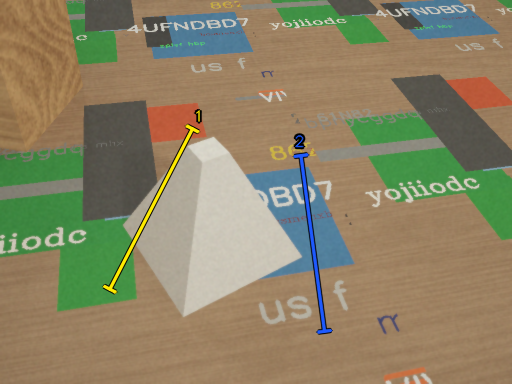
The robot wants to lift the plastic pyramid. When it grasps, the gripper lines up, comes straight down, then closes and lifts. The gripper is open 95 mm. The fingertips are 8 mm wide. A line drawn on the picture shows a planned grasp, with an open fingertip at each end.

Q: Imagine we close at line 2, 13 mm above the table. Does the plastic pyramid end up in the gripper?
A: No.
